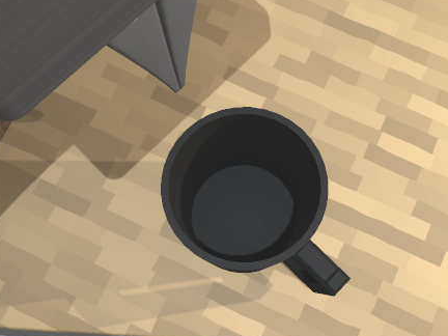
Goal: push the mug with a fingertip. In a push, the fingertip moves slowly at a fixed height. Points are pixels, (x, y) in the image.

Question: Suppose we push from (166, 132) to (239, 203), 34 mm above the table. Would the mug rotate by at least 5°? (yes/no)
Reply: no
